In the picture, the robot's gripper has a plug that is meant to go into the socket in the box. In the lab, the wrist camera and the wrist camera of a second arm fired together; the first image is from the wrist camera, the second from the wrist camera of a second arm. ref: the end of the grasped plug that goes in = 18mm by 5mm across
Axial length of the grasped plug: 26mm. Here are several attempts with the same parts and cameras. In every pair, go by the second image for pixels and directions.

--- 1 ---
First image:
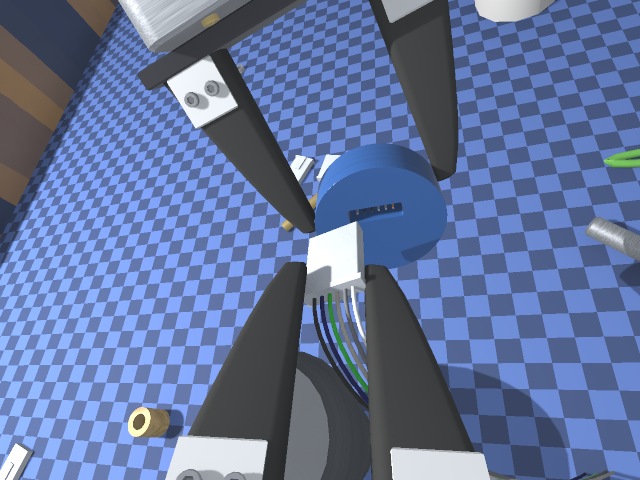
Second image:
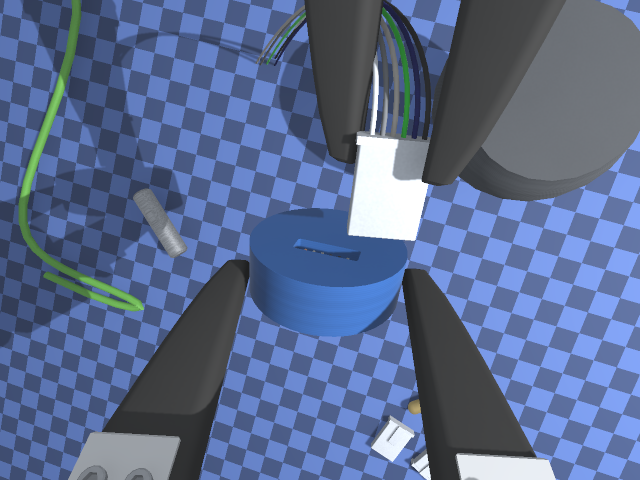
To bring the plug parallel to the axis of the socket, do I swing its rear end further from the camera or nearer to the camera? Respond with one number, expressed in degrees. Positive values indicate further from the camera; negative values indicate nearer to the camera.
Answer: 0
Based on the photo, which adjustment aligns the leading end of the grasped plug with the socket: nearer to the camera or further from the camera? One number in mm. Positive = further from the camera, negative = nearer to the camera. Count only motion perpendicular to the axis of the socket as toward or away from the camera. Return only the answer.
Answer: 1.5
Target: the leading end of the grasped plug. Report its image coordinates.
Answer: (380, 234)

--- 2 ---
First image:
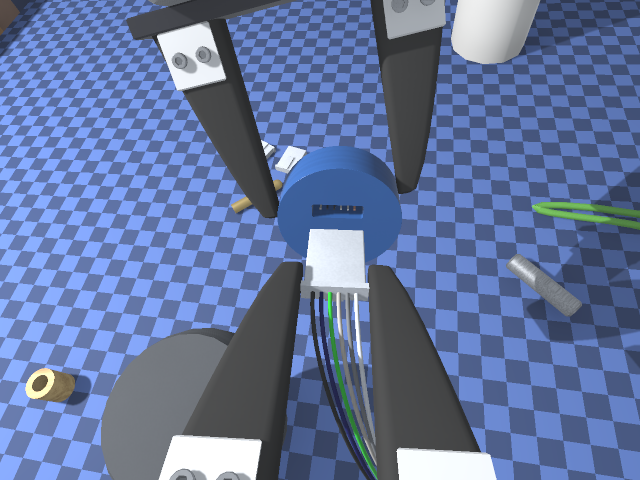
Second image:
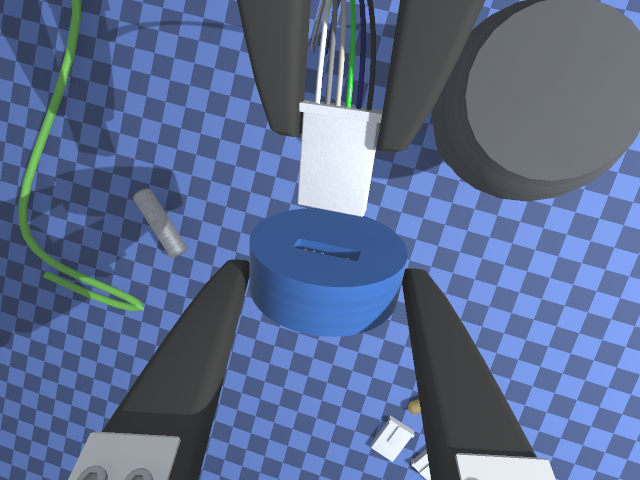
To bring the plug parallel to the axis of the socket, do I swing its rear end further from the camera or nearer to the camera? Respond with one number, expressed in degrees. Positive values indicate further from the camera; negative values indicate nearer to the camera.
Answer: 0
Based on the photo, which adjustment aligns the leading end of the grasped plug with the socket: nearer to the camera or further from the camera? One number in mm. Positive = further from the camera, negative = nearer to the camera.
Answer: 0.0
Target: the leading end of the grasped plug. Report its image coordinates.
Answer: (331, 207)

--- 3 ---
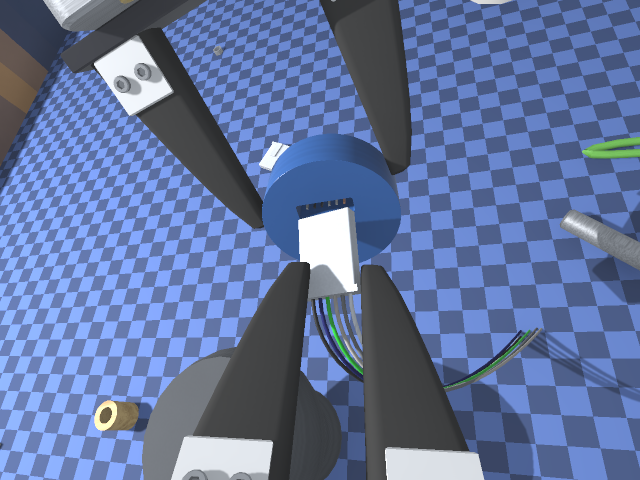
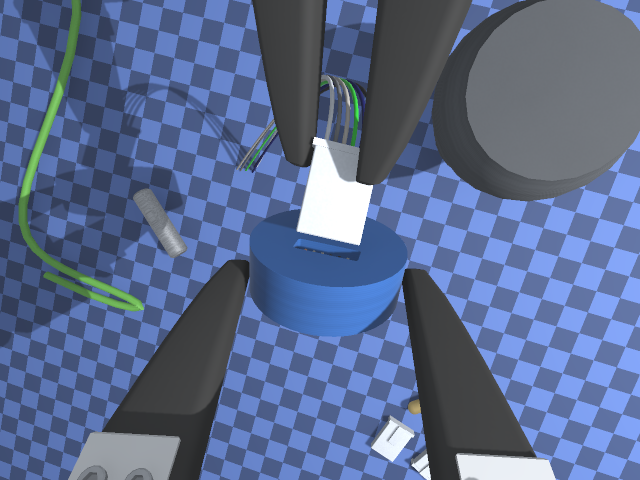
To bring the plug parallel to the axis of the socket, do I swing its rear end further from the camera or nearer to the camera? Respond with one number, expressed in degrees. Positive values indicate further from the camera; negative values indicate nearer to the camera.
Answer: -28
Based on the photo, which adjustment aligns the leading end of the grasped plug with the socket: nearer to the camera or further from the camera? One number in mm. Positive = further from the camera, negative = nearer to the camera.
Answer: -0.1
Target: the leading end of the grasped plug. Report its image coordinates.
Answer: (327, 238)

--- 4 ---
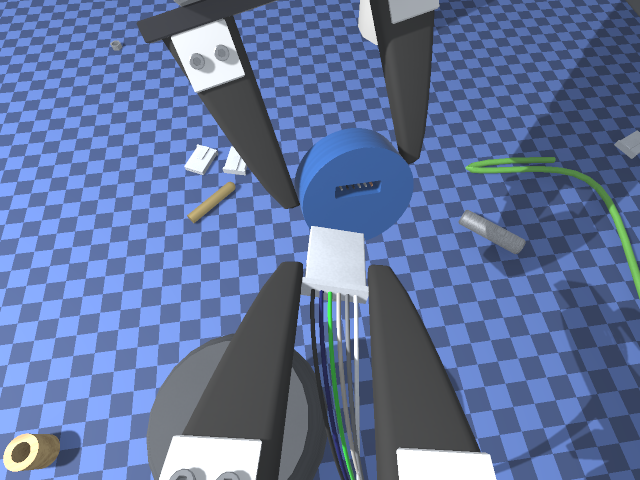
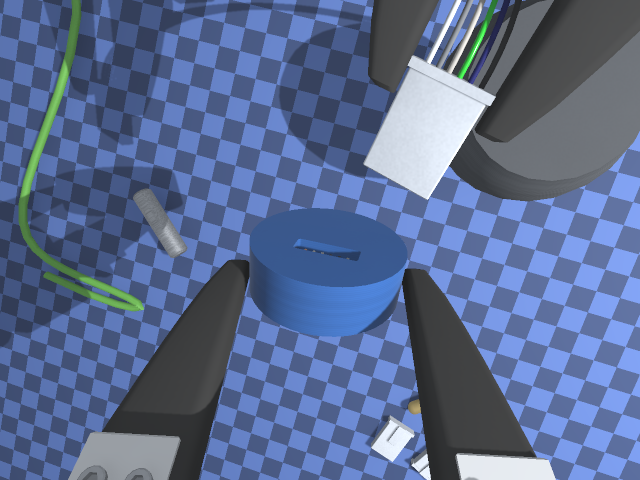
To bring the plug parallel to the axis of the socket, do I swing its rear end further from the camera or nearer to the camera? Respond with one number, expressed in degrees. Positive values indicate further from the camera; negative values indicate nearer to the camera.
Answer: 3
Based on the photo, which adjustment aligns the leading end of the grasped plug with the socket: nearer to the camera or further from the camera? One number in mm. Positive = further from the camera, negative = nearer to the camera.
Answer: 1.5
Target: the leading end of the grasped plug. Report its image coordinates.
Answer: (396, 179)

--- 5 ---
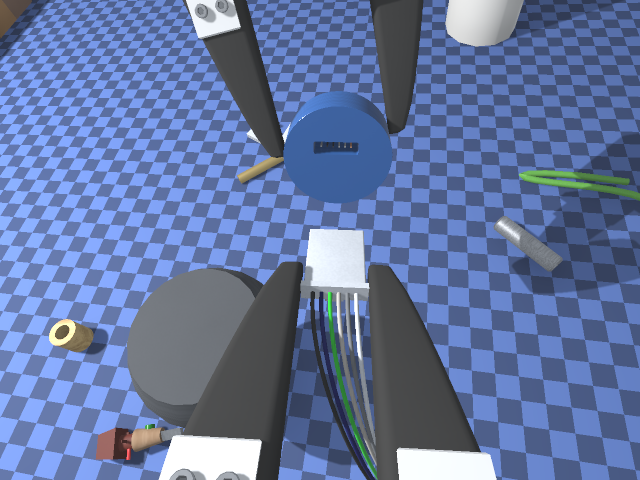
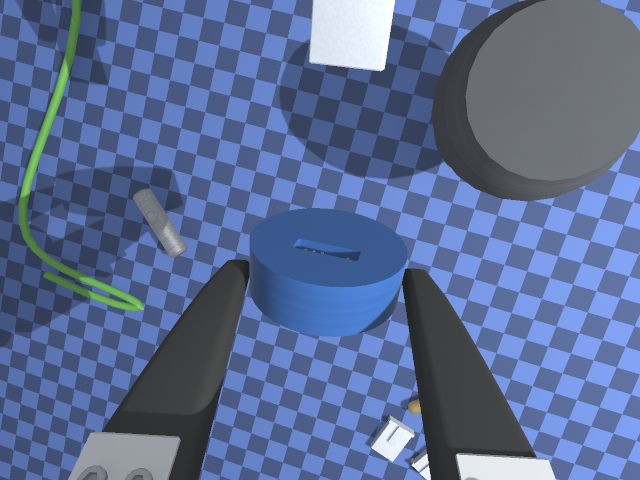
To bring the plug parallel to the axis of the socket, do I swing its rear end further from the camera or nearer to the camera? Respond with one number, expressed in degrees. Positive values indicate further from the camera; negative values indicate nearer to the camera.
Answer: 0
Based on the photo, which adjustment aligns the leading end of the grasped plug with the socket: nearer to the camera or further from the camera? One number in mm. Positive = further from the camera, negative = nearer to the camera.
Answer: -7.6
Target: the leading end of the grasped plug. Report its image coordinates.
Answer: (346, 66)

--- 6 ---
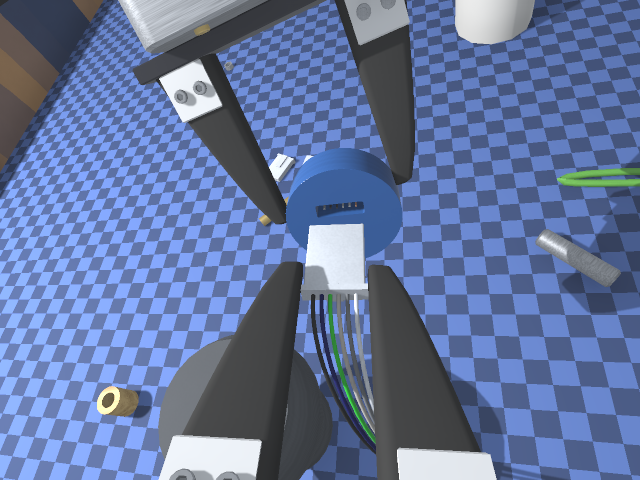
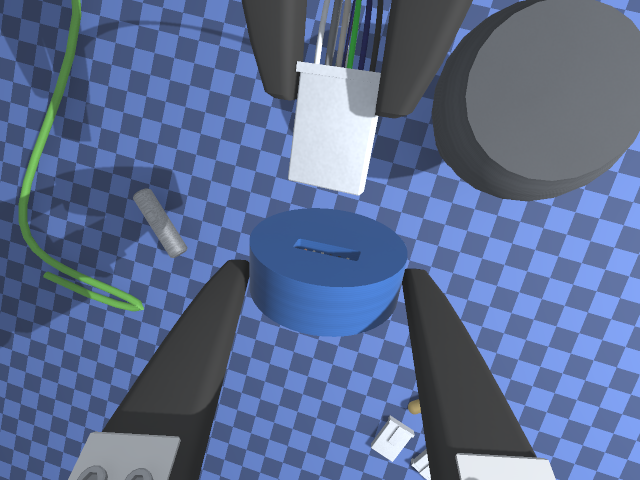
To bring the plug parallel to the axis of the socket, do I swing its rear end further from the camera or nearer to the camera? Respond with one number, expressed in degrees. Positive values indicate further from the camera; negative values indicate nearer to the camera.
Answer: -8
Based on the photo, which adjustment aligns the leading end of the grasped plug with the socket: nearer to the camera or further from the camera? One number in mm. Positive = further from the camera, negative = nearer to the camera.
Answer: 7.6
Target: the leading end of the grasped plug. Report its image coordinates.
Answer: (325, 186)
